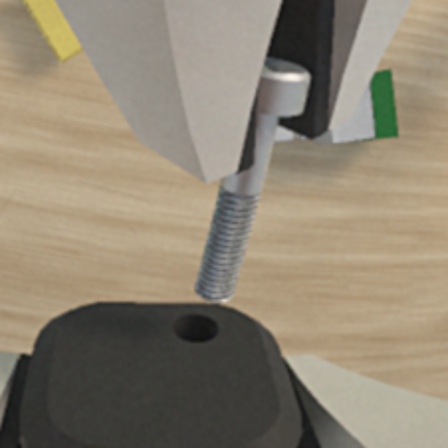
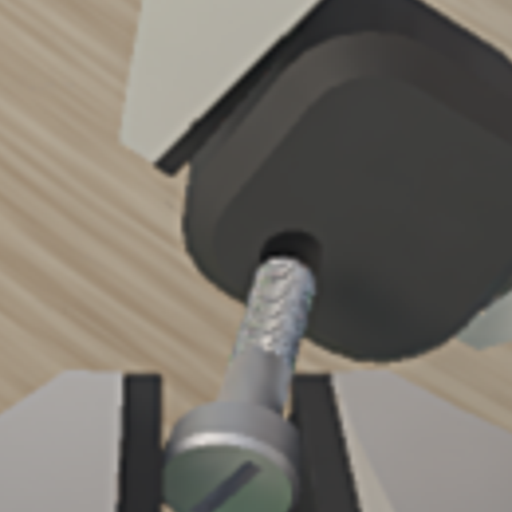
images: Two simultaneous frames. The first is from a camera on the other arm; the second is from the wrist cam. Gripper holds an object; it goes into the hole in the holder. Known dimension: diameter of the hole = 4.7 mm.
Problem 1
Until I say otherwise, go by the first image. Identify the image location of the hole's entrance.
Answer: [195, 328]
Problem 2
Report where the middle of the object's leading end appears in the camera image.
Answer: [213, 292]
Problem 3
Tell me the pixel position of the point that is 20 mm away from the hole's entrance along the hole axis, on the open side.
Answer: [216, 157]
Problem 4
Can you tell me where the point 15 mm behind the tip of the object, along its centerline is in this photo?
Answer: [248, 153]
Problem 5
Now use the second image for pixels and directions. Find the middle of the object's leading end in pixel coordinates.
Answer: [285, 281]
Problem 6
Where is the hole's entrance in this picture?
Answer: [292, 257]
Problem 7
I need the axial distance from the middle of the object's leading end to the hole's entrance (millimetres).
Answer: 5.3
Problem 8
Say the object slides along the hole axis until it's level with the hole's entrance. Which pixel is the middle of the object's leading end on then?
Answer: [284, 244]
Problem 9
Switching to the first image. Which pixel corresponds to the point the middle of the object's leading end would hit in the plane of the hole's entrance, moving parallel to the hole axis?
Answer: [207, 331]
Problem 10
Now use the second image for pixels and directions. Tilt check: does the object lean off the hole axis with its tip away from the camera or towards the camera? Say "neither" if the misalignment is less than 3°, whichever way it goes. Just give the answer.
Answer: neither
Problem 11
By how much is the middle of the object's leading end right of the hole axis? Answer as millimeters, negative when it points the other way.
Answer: -0.5
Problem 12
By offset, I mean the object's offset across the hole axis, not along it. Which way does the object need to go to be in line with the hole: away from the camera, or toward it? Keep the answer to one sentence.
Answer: It needs to go away from the camera.
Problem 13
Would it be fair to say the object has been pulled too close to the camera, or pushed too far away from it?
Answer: pulled
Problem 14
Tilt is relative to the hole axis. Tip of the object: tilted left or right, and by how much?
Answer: Right by 8°
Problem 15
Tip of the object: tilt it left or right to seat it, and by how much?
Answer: Left by 8°
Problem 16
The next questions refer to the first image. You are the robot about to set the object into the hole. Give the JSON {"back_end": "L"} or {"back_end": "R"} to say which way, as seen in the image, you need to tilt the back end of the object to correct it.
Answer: {"back_end": "L"}
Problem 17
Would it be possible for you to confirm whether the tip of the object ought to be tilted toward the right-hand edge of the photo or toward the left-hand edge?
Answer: It ought to be tilted toward the right-hand edge.
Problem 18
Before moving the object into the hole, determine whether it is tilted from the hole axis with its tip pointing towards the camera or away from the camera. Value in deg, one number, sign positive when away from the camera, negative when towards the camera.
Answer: -5
